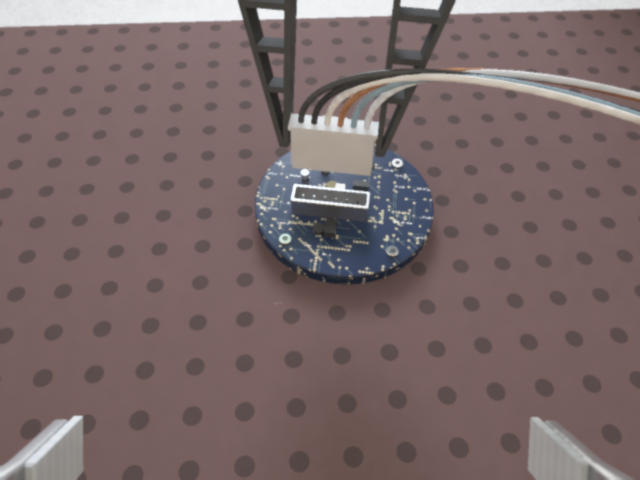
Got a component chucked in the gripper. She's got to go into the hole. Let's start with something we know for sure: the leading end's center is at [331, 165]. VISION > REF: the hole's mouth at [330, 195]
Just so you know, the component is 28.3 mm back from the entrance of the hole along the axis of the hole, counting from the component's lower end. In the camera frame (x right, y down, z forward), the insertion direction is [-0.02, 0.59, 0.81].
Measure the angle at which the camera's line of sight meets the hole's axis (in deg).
41°
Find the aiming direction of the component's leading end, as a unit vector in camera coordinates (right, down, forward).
[-0.02, 0.59, 0.81]
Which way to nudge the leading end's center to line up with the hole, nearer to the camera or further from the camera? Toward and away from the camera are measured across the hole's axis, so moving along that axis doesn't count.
Further
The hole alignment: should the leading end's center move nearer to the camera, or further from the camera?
Further
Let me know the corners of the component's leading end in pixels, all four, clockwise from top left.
[294, 155], [371, 163], [370, 176], [291, 168]
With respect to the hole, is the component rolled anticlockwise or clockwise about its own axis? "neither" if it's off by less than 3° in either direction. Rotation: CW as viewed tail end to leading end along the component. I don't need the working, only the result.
neither
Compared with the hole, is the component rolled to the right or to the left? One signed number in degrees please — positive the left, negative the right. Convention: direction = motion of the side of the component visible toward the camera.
0
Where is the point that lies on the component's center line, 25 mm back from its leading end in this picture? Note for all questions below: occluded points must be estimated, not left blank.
[333, 127]
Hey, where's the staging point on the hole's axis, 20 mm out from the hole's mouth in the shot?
[331, 170]
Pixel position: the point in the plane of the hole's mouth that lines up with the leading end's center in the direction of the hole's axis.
[330, 202]
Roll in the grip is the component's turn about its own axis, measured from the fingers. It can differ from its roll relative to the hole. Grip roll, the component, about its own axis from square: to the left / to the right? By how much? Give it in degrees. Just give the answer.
0°
